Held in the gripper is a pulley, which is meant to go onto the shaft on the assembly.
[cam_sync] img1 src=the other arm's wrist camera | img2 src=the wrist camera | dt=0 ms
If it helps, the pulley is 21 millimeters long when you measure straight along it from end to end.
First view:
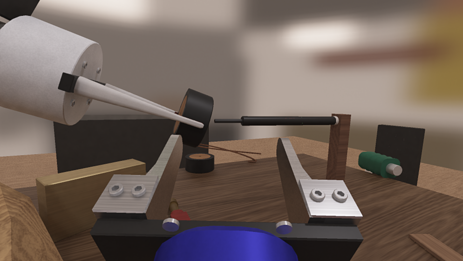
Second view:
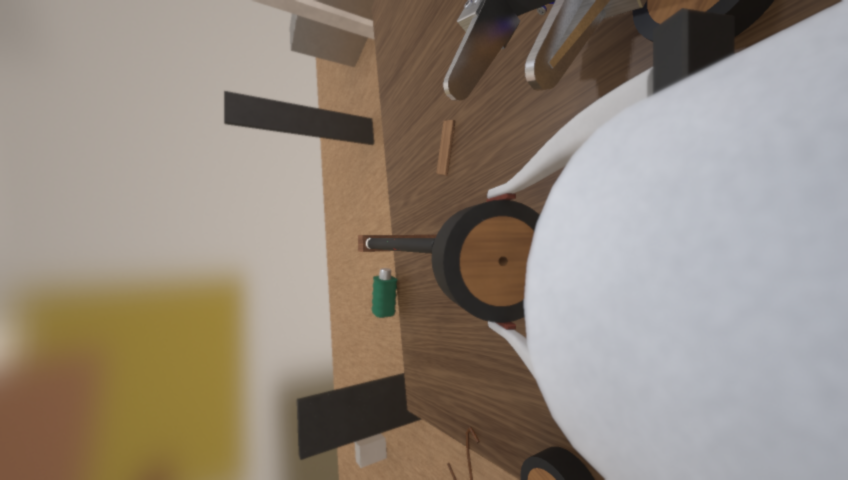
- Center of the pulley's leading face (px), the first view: (203, 122)
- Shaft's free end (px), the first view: (214, 121)
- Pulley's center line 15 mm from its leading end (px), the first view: (187, 116)
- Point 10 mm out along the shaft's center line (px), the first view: (203, 121)
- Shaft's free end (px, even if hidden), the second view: (467, 247)
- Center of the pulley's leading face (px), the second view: (482, 257)
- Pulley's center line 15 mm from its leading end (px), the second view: (496, 260)
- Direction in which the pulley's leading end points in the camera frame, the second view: [-0.18, -0.01, 0.98]
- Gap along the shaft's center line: 9.0 mm
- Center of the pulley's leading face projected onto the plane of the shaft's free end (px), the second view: (470, 256)
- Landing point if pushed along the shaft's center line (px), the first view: (213, 122)
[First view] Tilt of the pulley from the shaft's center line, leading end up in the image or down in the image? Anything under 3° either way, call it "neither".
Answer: Down
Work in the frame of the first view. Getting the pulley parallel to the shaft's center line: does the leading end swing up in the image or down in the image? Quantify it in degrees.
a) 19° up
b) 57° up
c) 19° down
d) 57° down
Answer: a
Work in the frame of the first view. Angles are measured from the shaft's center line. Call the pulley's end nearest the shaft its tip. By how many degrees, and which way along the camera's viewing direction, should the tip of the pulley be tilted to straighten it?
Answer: 2° toward the camera
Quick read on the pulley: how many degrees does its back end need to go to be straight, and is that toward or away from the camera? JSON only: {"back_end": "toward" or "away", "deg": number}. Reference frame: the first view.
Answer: {"back_end": "away", "deg": 2}
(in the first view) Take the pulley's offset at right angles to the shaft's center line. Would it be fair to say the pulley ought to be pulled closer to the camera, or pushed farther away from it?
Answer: pulled
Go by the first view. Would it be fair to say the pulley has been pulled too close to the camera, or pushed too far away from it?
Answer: pushed
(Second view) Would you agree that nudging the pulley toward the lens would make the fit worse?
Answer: No
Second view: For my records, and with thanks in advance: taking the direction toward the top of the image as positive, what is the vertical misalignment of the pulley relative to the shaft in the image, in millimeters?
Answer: -4.4 mm
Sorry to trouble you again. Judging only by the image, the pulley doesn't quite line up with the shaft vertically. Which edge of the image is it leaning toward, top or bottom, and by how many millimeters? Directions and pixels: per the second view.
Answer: Bottom, 4.4 mm
